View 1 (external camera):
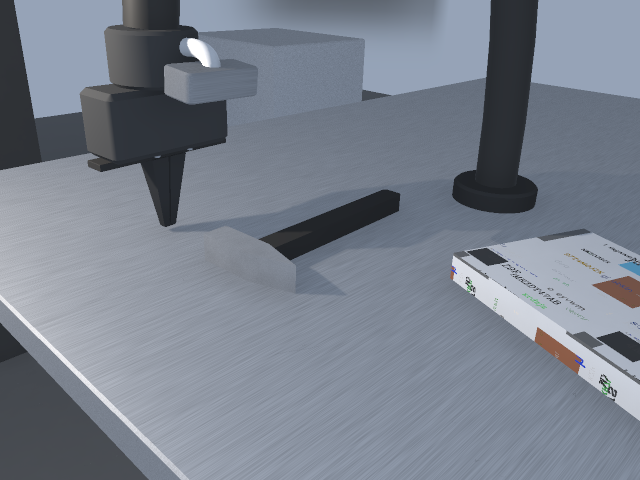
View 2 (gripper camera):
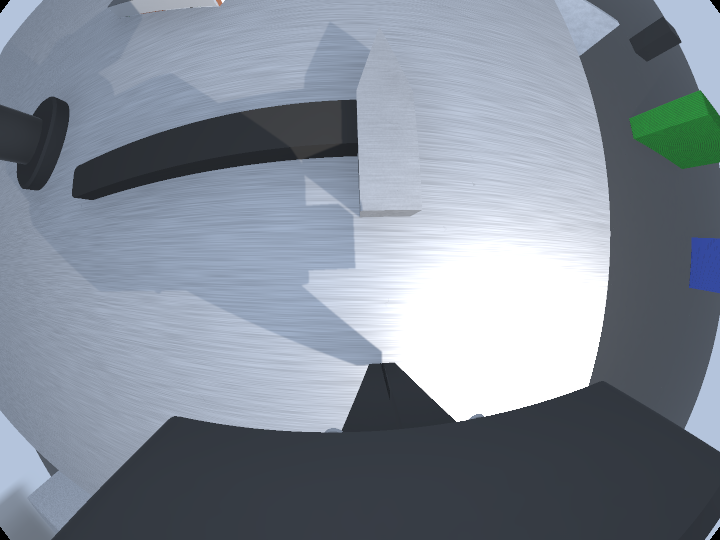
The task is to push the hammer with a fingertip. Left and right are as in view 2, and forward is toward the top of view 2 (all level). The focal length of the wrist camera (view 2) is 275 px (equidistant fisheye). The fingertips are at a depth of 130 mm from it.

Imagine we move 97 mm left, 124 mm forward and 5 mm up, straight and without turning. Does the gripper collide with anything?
Yes

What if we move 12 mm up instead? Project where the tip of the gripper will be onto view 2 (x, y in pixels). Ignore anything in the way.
[384, 379]
